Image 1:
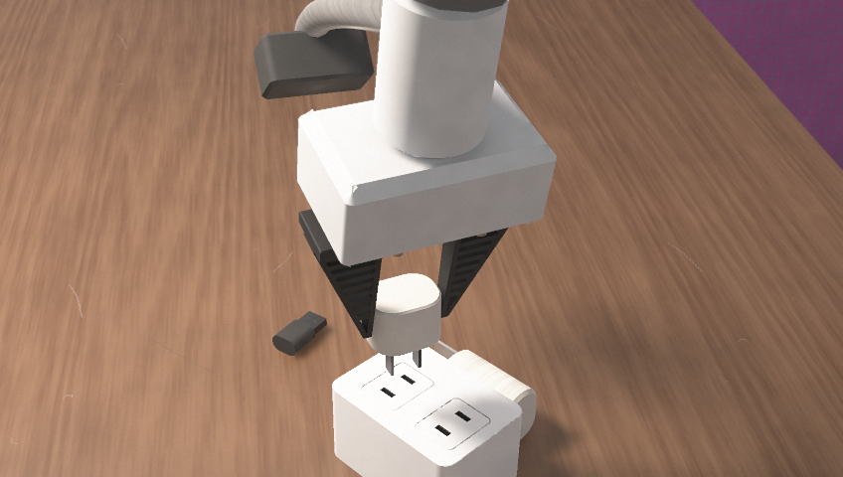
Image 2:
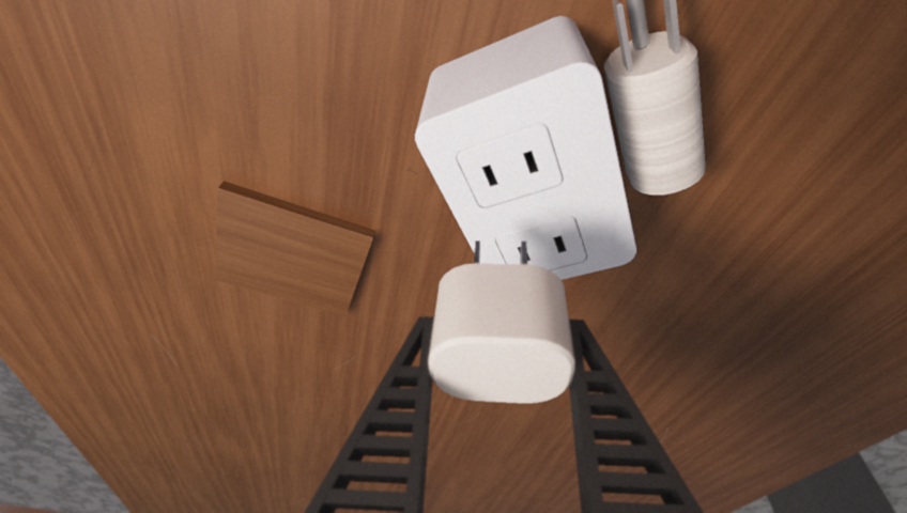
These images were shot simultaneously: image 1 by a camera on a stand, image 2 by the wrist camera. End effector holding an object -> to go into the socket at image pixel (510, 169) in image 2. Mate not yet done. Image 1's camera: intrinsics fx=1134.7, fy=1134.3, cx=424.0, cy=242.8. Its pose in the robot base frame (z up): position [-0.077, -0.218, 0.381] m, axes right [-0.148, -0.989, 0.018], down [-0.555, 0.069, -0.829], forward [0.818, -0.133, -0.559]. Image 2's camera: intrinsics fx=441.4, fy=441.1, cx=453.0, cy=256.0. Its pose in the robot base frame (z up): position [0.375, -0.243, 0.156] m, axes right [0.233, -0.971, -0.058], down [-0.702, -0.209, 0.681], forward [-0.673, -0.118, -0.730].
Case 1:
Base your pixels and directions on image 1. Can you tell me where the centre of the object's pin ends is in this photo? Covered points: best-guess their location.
(403, 367)
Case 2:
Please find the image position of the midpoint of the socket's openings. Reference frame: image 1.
(397, 385)
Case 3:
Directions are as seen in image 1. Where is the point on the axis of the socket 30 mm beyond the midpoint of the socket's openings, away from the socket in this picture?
(398, 333)
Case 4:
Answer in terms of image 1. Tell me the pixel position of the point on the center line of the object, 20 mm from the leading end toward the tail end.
(403, 332)
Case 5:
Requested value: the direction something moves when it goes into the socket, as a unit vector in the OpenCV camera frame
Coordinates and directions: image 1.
[-0.02, 0.83, 0.56]
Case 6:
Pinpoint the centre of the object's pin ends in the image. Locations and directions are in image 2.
(500, 248)
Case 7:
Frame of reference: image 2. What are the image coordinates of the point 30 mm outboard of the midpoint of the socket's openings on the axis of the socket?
(514, 233)
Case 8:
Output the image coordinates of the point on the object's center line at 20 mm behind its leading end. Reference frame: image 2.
(500, 302)
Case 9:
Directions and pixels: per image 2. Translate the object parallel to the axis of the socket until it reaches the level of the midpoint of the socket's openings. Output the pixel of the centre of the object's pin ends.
(499, 203)
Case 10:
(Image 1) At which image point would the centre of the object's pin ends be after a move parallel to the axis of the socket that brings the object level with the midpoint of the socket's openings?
(403, 404)
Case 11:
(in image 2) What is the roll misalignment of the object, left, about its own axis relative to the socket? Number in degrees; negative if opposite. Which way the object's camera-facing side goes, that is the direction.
-21
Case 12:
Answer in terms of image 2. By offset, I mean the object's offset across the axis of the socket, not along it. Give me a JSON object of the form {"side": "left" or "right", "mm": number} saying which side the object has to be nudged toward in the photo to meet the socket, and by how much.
{"side": "right", "mm": 3.9}
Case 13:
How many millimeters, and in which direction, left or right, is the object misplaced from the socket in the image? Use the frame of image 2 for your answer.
3.9 mm, left
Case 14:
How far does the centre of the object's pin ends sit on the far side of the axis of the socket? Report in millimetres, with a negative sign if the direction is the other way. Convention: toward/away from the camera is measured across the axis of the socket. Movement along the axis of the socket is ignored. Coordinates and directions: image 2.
+12.3
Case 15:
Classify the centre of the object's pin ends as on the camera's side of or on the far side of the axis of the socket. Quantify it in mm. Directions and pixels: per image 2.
12.3 mm to the far side
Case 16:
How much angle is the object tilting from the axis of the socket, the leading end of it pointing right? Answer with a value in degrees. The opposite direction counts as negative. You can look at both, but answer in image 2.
+1
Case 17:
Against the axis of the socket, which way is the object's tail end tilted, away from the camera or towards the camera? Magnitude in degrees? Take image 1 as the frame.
1° towards
